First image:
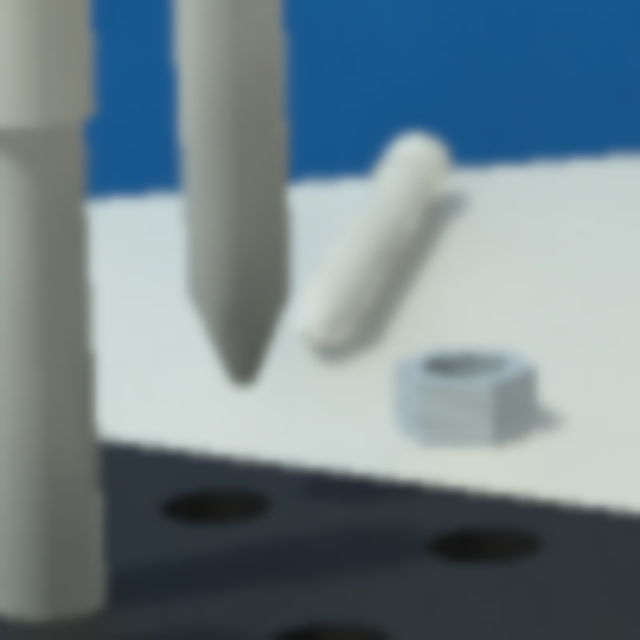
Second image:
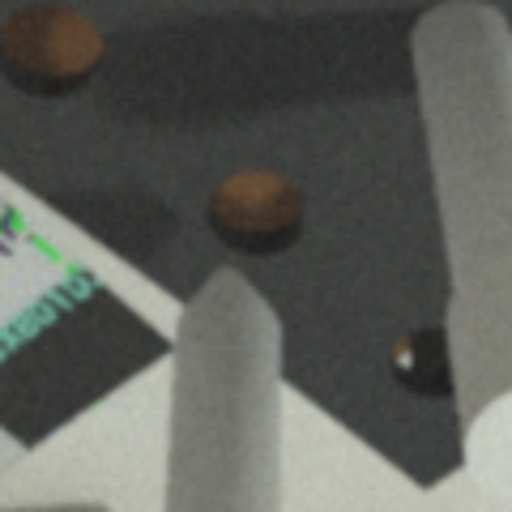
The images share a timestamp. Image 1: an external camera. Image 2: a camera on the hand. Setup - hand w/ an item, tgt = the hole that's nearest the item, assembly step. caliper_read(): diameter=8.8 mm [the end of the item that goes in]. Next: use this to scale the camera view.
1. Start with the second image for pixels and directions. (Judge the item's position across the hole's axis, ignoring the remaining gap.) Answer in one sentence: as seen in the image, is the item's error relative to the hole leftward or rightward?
Its error is leftward.
